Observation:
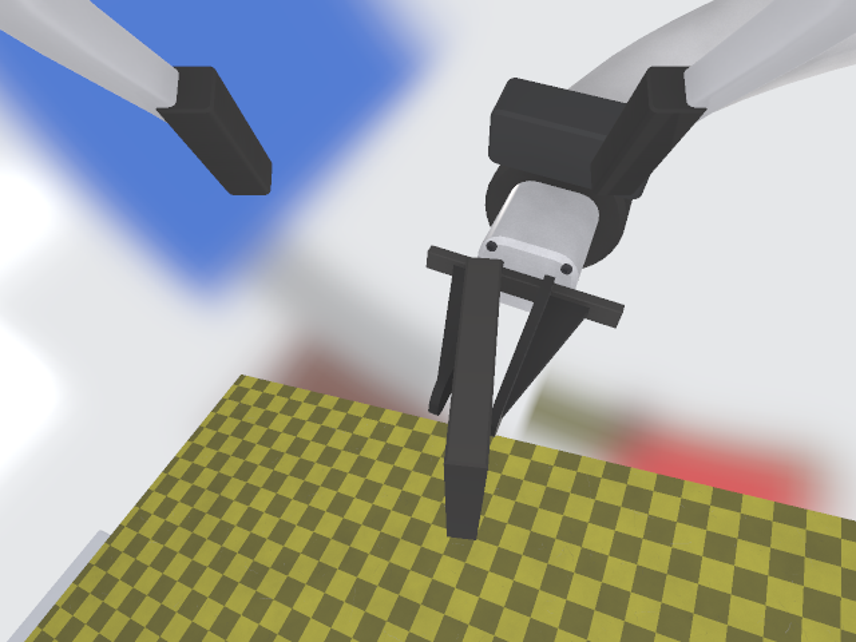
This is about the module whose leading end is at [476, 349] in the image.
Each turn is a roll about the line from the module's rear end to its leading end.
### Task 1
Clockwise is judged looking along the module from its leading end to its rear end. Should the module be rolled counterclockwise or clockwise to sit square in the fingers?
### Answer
Clockwise
